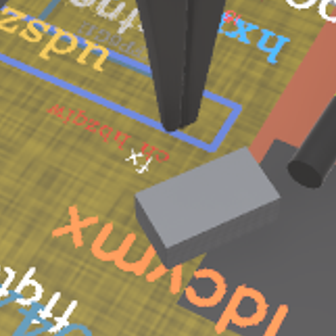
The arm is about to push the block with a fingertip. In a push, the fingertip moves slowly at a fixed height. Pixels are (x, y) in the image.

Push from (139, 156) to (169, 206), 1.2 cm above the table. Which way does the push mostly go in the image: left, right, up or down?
down

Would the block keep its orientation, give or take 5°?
No
